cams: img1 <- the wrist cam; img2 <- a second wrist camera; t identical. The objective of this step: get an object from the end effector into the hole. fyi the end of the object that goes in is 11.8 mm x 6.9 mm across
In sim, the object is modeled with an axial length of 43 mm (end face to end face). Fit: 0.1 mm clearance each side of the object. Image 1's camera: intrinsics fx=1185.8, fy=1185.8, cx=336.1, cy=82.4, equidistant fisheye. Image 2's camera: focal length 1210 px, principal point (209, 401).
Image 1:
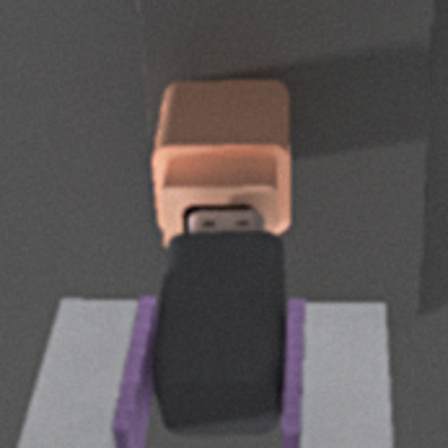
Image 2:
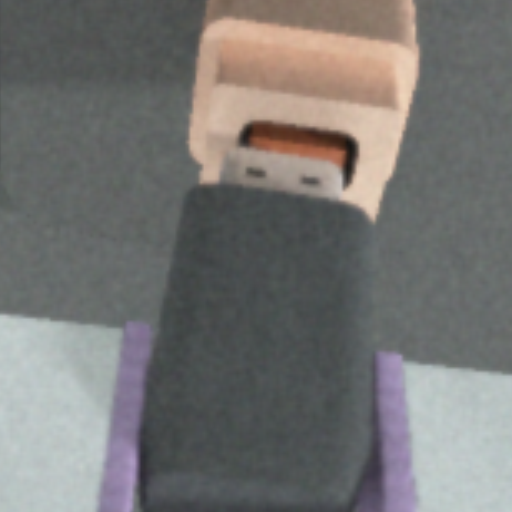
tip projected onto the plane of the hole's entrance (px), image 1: (228, 217)
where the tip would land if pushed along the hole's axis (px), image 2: (281, 164)
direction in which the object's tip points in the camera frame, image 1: [-0.05, -0.43, 0.90]
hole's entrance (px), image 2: (296, 157)
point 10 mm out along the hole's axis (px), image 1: (217, 260)
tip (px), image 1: (227, 228)
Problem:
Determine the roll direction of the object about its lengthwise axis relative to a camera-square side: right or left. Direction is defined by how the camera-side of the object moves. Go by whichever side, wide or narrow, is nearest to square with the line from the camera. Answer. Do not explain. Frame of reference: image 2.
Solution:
right
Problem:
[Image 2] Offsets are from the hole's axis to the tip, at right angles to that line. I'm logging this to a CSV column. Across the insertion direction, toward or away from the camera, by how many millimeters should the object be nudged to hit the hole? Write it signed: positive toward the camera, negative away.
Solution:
0.9
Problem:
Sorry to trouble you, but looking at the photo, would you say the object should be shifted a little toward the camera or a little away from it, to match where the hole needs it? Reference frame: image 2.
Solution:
toward
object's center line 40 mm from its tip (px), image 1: (220, 396)
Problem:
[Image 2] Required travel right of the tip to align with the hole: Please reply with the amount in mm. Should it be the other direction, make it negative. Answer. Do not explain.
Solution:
1.5
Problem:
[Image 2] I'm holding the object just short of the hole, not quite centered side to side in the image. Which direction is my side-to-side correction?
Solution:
Rightward.
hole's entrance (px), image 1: (220, 223)
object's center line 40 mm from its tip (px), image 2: (247, 495)
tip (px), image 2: (279, 182)
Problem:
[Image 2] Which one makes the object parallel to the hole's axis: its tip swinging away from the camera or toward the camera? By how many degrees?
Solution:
away, 2°
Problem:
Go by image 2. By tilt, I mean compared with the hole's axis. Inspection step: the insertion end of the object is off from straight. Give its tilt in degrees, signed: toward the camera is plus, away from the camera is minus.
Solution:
2°
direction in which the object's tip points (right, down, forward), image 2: [0.10, -0.70, 0.70]
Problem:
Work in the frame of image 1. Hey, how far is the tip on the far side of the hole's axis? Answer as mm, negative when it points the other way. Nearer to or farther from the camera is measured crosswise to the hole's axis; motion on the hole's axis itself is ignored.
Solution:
-1.2
